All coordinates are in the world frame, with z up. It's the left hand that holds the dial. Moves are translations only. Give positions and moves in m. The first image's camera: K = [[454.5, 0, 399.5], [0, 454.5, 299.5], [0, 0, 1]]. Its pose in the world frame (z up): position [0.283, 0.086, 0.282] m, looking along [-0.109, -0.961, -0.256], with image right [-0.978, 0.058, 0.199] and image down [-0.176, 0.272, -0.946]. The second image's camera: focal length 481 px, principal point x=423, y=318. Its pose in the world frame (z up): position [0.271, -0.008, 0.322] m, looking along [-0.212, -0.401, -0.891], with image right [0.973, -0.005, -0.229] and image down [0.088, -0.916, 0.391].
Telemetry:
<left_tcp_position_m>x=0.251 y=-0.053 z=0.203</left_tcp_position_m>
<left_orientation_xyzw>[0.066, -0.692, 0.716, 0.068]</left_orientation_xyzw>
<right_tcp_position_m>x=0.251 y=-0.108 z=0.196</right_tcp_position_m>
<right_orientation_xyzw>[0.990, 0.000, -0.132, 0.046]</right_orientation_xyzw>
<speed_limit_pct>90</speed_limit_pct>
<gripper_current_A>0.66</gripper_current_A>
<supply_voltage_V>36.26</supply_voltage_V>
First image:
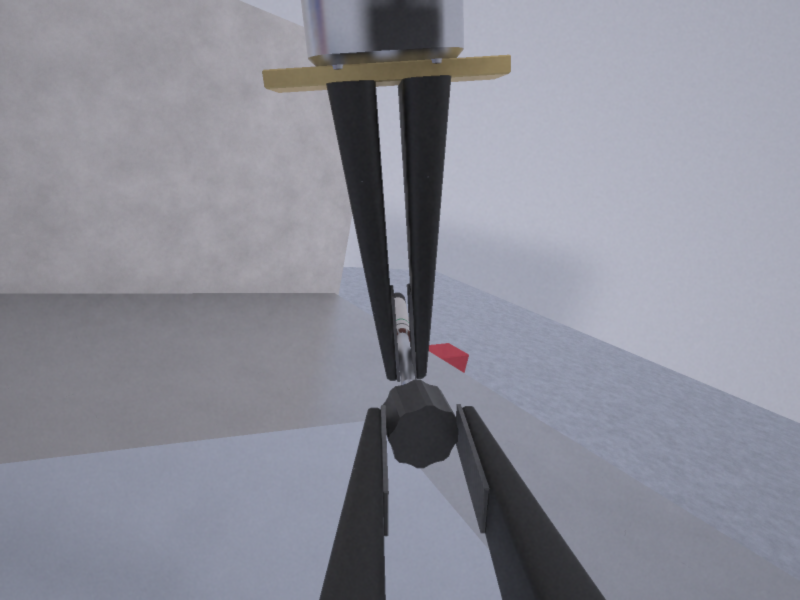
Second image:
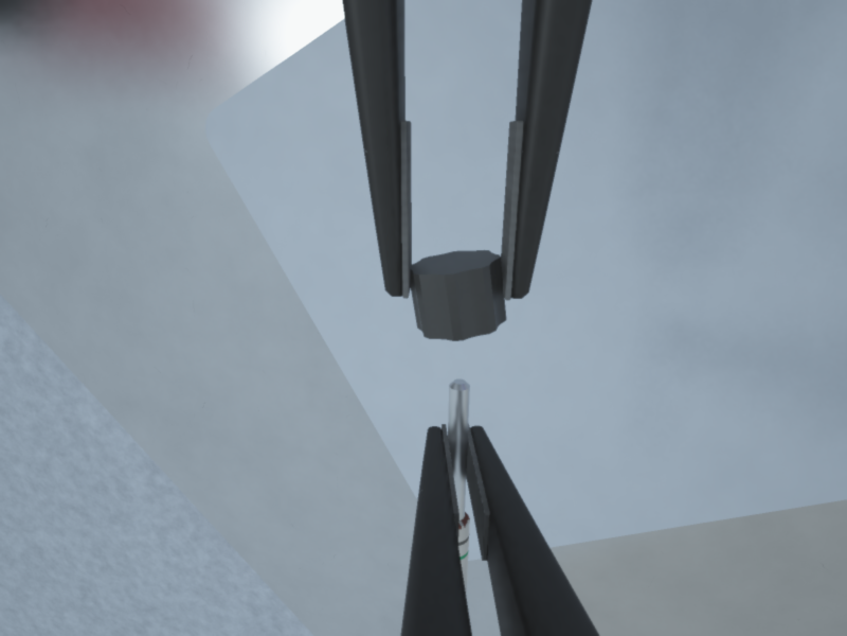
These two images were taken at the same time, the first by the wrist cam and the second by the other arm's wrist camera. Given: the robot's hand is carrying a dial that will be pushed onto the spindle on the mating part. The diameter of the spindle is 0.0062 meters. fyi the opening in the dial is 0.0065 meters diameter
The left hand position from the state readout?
x=0.251 y=-0.053 z=0.203
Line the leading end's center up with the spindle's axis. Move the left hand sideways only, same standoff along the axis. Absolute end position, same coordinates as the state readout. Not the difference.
x=0.251 y=-0.053 z=0.201
